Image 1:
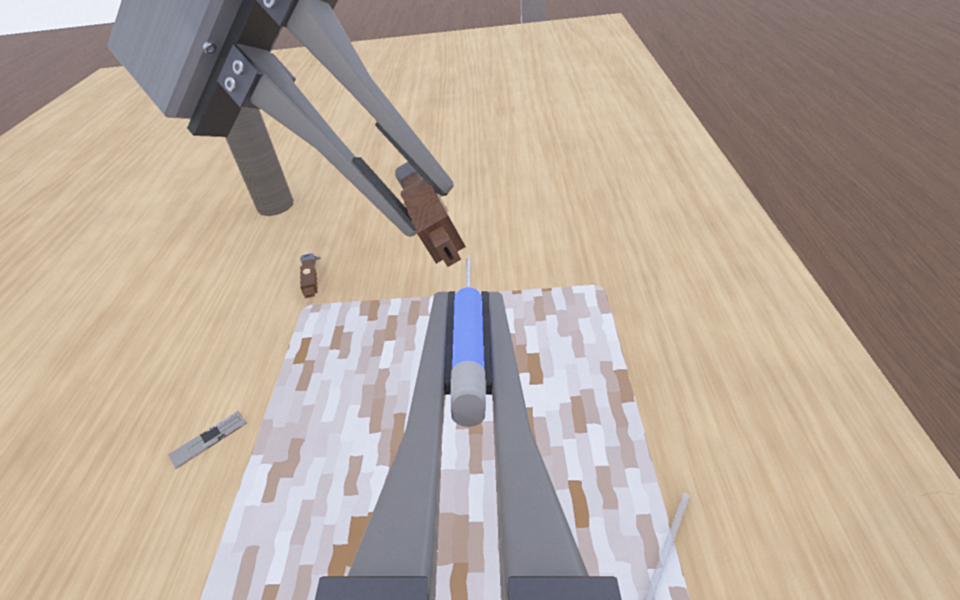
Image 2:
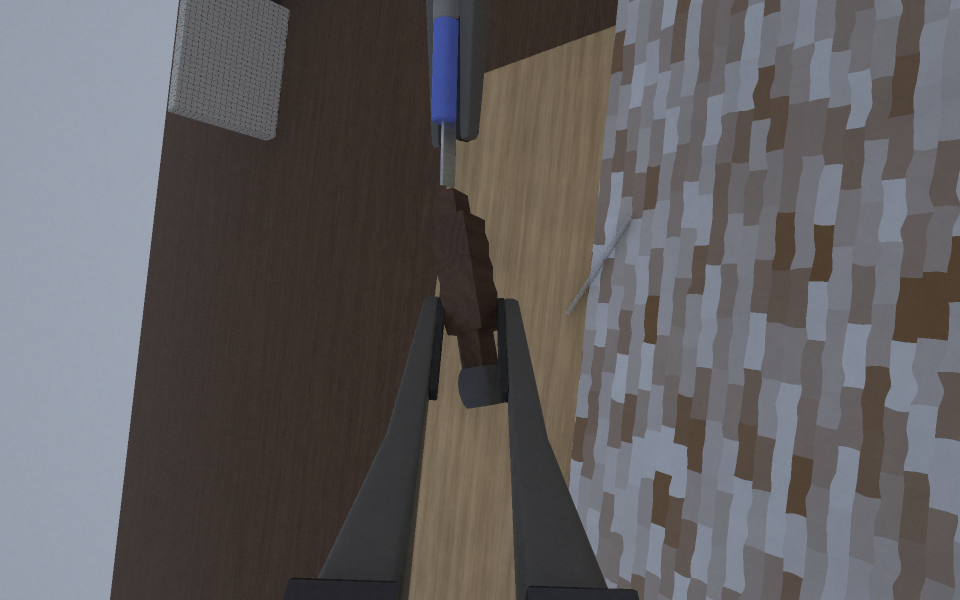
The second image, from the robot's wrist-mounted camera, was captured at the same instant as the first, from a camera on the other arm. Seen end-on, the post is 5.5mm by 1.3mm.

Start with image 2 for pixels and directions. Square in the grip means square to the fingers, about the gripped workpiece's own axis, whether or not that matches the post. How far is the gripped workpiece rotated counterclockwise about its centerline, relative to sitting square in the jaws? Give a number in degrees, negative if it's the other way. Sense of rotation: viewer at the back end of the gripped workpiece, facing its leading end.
29
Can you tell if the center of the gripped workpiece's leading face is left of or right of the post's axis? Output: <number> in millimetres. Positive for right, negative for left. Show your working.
Leading end at (453, 193), post at (447, 186)
Gap along the axis ≈ 3.4 mm
Pushed straight on, it lands at (453, 182)
Its miss has a component of 5.8 px right
Scale that way ≈ 3.22 px/mm
Offset = 5.8 / 3.22 = 1.8 mm
Answer: 1.8
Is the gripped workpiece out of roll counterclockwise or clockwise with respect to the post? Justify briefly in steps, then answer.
Across its leading end, its midline runs from (445, 196) to (460, 191)
Matched to the post, that would run from (448, 197) to (458, 190)
So it's rolled about 25° clockwise
Answer: Clockwise
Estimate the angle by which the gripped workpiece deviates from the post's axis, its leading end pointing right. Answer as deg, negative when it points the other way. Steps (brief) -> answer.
Leading end at (453, 193)
50 mm back along its center line: (478, 356)
If it were straight, that would be at (449, 356)
The difference has a component of 28.5 px right
At about 3.35 px/mm, that's 28.5 / 3.35 = 8.5 mm
Its back end leans asin(8.5 / 50) = 10° that way, so its leading end points left
Answer: -10
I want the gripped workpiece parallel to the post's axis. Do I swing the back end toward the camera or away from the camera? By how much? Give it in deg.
Away, 13°
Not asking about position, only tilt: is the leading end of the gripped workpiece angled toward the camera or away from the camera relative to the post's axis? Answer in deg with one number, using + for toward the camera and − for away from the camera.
-13
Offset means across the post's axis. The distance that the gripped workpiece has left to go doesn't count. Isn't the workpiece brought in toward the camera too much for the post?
Yes
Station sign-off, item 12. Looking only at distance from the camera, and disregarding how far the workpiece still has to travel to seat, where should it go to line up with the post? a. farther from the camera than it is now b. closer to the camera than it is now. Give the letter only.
a
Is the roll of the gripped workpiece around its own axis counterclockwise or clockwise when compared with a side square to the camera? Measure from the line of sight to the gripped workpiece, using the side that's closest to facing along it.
Counterclockwise
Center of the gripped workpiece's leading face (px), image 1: (448, 253)
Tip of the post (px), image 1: (468, 265)
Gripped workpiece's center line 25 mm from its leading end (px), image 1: (431, 218)
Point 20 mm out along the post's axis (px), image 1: (468, 233)
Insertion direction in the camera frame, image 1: [0.00, 0.60, -0.80]
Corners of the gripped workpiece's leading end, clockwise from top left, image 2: (437, 192), (452, 186), (468, 195), (453, 200)
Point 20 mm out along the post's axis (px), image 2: (446, 249)
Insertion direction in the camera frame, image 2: [0.03, -1.00, -0.03]
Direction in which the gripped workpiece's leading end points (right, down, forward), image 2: [-0.15, -0.97, 0.18]
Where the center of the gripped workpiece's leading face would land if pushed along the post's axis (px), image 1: (448, 259)
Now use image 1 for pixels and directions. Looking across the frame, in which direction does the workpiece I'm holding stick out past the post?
To the left.
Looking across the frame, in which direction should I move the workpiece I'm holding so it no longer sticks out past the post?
To the right.
